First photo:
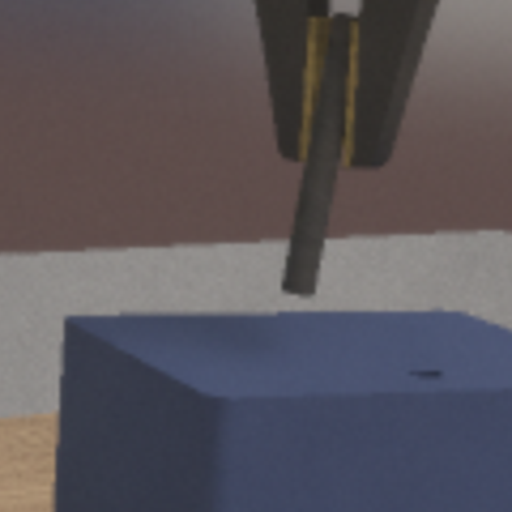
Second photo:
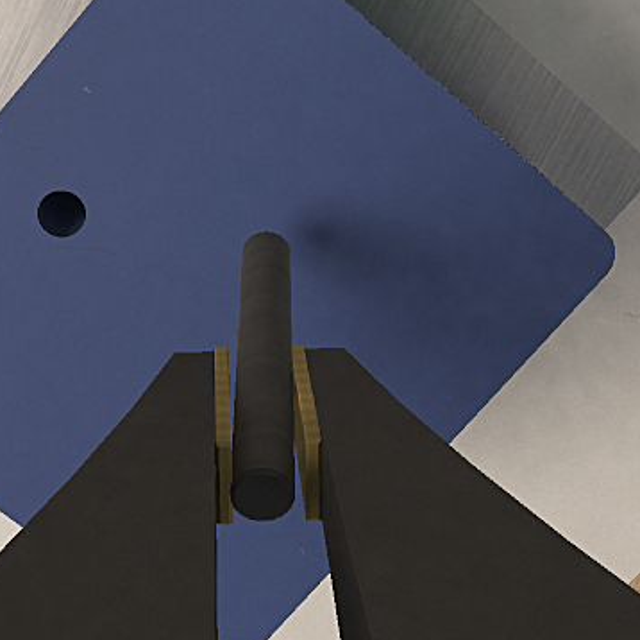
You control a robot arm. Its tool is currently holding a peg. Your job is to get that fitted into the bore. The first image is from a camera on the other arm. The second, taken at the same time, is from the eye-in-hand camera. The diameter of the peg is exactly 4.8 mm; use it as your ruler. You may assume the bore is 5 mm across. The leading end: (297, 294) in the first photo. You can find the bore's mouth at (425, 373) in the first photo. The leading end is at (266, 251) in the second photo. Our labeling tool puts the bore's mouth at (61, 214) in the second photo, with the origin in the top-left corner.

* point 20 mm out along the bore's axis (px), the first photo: (436, 228)
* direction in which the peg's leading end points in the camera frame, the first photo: [-0.18, 0.98, -0.08]
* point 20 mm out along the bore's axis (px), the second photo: (37, 269)
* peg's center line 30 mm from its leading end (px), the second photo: (263, 422)
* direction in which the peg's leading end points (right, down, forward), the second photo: [-0.02, -0.41, 0.91]
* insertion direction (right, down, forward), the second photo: [-0.07, -0.23, 0.97]
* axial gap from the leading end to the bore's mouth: 8.1 mm
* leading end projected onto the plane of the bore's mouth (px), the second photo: (263, 230)
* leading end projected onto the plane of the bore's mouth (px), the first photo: (293, 352)
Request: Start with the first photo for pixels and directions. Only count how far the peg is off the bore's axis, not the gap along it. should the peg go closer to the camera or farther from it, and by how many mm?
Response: closer to the camera, 10.1 mm
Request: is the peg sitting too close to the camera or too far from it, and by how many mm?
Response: too far from the camera, 10.1 mm
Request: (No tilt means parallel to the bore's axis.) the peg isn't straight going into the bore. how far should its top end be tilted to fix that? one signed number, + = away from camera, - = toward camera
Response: -9°
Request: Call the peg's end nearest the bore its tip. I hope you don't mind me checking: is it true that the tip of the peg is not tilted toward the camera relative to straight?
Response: No
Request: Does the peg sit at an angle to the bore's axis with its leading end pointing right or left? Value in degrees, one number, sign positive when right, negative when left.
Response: -7
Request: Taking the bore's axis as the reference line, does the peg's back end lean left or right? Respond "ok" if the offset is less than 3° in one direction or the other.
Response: right
